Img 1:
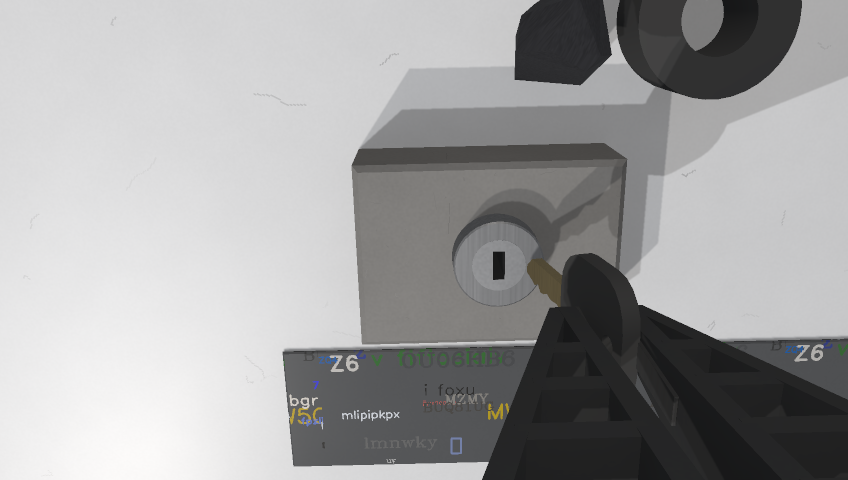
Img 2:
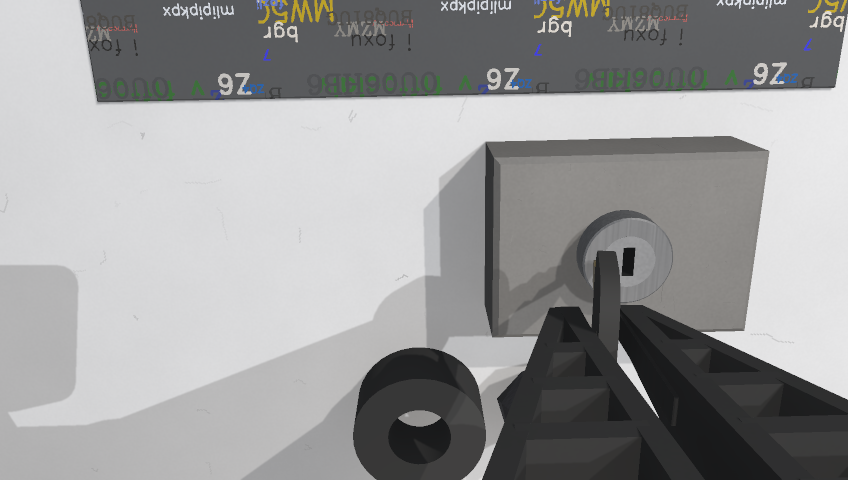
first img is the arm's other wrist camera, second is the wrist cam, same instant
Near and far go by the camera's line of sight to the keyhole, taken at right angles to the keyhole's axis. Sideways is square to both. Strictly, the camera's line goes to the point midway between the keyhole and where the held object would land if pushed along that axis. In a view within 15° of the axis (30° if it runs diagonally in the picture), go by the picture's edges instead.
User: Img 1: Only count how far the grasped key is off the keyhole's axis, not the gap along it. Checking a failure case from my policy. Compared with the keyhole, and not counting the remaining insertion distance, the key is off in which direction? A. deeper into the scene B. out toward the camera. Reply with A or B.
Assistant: A
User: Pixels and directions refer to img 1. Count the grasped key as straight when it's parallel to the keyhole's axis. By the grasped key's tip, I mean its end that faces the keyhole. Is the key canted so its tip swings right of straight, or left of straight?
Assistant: Left
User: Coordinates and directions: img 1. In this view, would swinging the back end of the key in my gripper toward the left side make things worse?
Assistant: No
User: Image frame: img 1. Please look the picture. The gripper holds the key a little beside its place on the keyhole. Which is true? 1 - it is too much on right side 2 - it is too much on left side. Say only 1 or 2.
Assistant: 1
